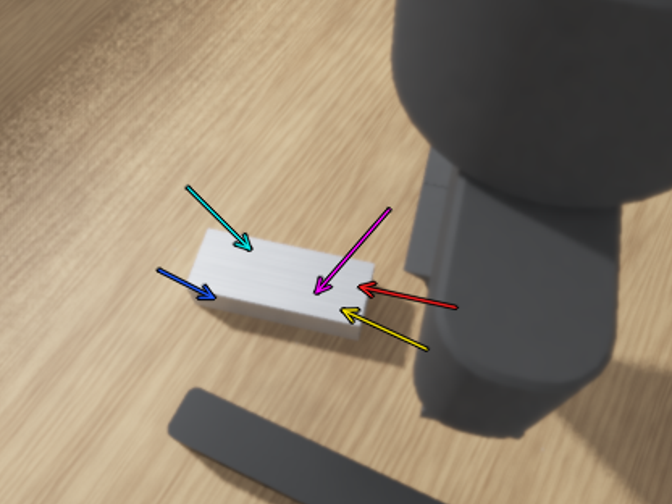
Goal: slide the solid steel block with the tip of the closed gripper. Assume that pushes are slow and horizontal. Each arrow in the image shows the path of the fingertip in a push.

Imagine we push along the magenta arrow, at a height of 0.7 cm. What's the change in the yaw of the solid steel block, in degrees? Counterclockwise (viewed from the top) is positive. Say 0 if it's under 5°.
-15
